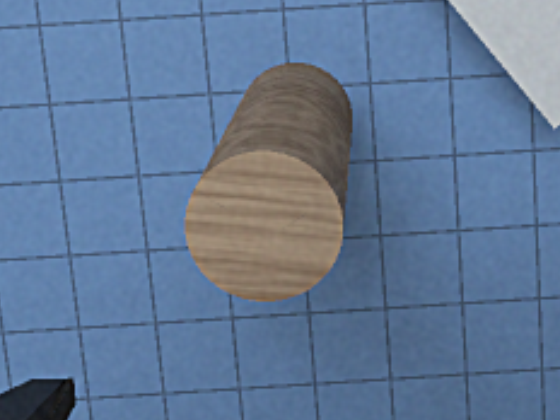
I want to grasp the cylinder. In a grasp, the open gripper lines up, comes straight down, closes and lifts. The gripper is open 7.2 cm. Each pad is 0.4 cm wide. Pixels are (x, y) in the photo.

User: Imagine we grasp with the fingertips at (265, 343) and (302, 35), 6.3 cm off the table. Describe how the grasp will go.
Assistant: It's held firmly, and lifts cleanly.
